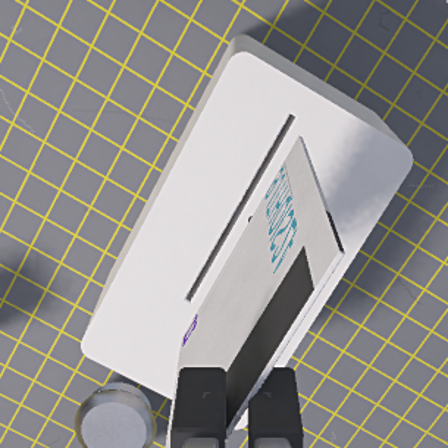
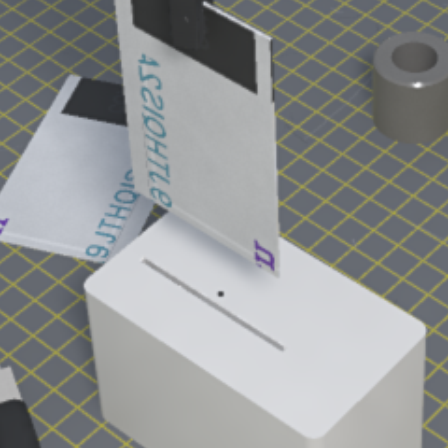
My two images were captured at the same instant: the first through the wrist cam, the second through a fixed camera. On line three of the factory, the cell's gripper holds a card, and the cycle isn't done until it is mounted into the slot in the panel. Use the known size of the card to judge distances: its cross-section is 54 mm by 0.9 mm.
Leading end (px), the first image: (239, 242)
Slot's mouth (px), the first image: (238, 212)
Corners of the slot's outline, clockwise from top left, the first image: (288, 116), (294, 119), (191, 299), (186, 297)
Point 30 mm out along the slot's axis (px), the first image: (238, 245)
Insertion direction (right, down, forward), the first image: [0.00, -0.43, 0.90]
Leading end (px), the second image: (205, 232)
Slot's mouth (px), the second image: (211, 302)
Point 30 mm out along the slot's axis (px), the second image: (206, 230)
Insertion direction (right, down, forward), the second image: [0.02, 0.75, 0.66]
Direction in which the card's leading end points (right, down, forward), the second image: [0.02, 0.75, 0.66]
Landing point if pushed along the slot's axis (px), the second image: (210, 301)
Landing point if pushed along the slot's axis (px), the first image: (238, 211)
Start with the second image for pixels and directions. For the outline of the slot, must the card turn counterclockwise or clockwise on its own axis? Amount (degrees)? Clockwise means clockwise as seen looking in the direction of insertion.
0°
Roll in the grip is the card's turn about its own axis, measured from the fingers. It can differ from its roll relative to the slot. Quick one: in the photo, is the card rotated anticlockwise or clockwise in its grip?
It's rotated clockwise in its grip.
